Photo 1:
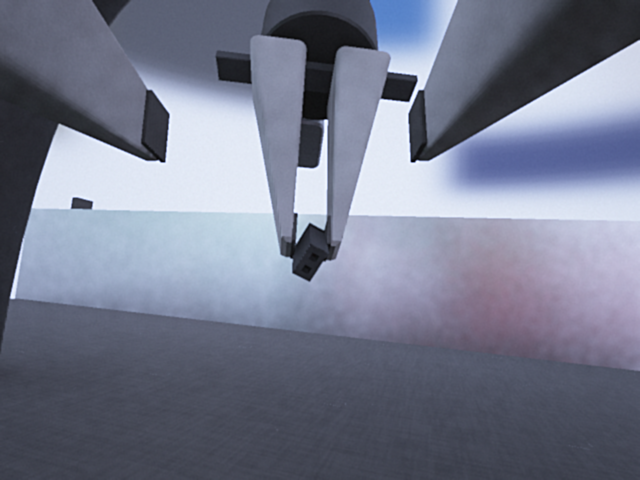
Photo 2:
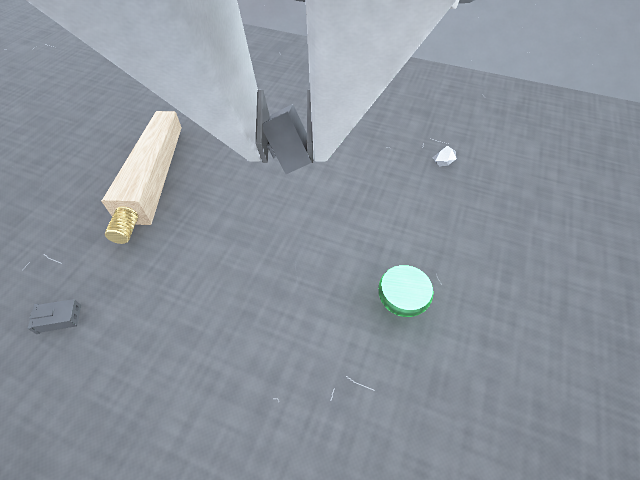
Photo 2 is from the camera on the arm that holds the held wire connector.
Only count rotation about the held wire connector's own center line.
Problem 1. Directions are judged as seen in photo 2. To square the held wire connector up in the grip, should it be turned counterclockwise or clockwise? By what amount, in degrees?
Clockwise, 24.8 degrees
